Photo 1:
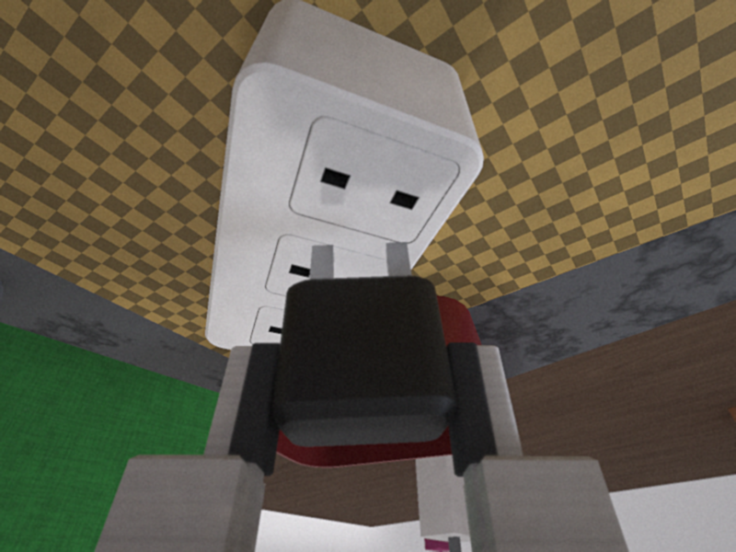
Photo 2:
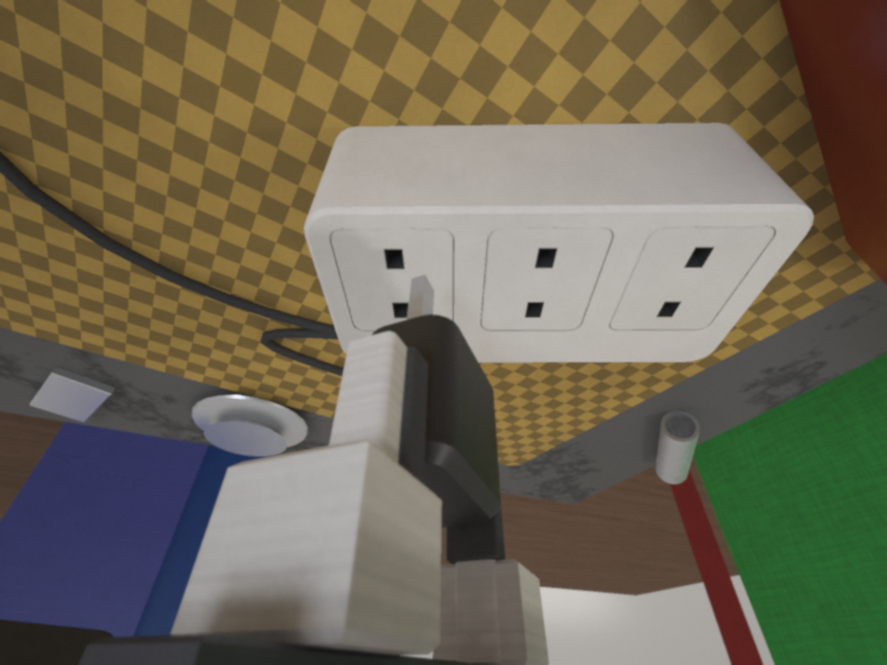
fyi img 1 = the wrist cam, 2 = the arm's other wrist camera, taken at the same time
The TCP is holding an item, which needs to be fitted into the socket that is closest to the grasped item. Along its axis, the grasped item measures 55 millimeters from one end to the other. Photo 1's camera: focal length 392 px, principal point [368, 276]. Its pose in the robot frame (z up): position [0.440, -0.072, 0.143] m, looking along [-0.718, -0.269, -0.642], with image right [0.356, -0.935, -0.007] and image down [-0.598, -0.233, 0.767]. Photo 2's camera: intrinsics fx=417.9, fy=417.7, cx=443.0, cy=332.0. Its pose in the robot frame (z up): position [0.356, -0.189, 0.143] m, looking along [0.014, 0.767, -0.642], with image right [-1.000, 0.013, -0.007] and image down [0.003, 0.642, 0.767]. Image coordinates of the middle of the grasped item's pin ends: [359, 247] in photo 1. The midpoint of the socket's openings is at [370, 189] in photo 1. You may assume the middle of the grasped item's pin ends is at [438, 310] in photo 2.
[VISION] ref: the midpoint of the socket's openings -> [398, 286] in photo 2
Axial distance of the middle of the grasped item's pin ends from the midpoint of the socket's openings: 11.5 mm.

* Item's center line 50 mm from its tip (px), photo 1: [364, 409]
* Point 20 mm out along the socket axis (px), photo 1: [370, 236]
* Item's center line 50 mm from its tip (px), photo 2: [431, 477]
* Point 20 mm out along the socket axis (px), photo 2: [392, 336]
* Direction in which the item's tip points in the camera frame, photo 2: [0.02, -0.74, 0.67]
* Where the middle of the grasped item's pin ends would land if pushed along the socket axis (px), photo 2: [439, 282]
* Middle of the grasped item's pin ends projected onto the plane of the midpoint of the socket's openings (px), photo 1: [360, 221]
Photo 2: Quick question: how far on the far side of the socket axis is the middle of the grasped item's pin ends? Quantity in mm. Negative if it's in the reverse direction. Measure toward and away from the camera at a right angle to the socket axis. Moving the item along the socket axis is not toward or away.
-2.8
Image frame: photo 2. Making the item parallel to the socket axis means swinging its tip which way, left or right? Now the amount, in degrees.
Left, 1°
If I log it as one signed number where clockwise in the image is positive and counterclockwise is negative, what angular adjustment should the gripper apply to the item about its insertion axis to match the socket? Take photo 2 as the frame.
22°
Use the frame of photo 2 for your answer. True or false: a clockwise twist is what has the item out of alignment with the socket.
False
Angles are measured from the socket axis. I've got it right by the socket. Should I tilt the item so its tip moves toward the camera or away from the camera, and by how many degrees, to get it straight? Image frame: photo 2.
Tip toward the camera, 2°
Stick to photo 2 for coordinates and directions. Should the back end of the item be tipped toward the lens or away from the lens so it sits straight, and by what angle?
Away from the lens, 2°
